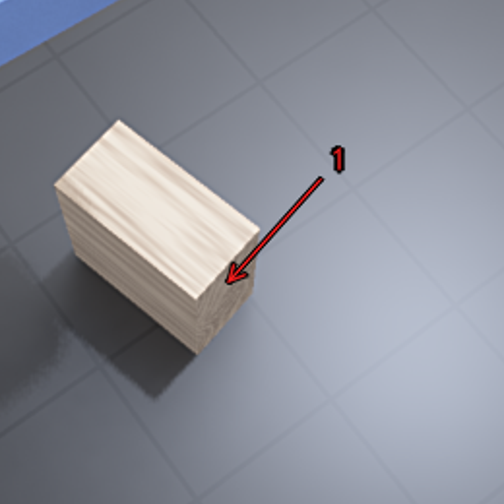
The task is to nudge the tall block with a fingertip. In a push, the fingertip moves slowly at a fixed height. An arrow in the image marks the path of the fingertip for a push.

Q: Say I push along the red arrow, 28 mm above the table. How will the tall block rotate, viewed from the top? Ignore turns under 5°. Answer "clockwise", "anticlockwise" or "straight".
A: clockwise
